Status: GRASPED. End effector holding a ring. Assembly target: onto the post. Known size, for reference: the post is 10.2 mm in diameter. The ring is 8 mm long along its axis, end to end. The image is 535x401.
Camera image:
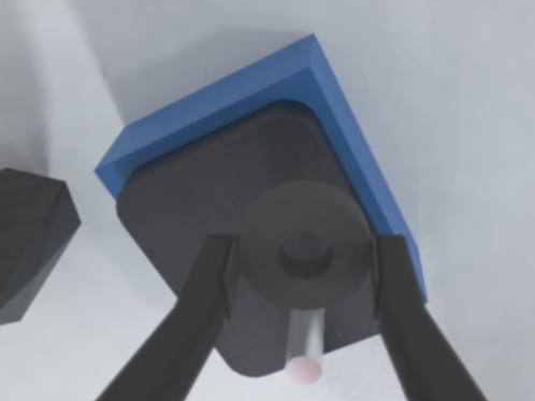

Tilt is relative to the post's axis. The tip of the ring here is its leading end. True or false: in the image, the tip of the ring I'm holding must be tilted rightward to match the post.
True
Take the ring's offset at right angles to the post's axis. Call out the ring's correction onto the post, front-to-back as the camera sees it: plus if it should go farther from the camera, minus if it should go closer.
+43.1 mm
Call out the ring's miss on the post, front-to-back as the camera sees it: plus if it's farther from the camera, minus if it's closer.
-43.1 mm
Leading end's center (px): x=305, y=237
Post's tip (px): x=303, y=370
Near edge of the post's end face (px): x=304, y=356
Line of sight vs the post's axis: 42°
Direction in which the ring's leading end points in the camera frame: [-0.04, -0.55, 0.83]
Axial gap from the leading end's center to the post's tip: 2.5 mm
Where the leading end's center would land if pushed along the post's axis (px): x=305, y=232
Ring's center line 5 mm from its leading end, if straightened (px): x=304, y=249
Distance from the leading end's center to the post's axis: 43.2 mm
